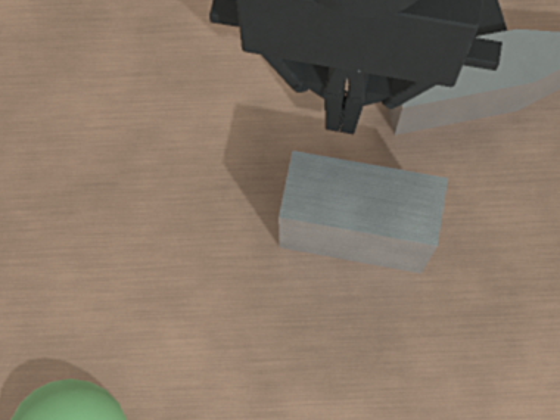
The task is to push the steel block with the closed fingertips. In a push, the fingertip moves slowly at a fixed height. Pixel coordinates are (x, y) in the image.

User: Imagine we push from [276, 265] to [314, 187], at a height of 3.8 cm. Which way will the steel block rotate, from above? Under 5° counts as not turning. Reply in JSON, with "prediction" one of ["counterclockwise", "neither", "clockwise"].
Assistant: {"prediction": "clockwise"}
